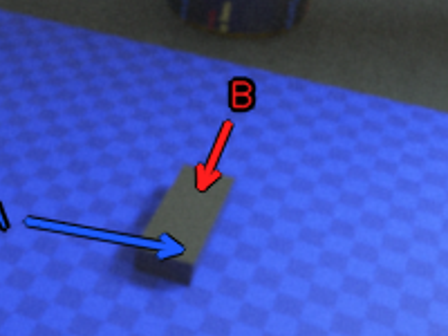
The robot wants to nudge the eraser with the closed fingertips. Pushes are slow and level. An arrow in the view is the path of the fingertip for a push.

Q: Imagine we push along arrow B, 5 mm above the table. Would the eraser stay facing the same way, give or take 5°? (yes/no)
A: yes
